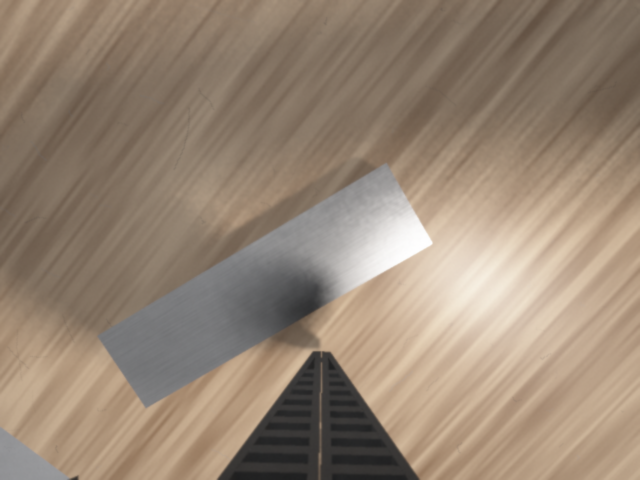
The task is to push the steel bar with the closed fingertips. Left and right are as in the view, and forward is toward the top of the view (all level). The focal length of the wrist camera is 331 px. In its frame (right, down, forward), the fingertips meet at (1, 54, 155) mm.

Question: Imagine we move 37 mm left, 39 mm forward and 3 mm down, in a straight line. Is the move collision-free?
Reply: No
